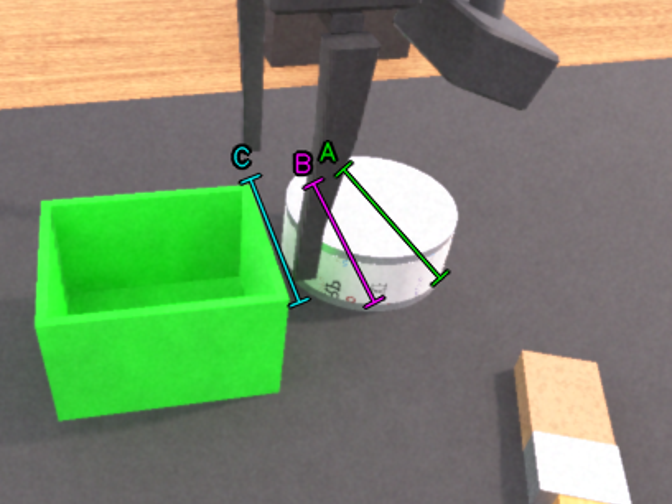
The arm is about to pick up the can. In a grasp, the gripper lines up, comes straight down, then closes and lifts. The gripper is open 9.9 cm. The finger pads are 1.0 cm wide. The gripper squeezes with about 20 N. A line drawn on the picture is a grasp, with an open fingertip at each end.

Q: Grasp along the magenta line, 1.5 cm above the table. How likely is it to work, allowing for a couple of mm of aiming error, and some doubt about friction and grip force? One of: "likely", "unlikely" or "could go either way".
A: likely
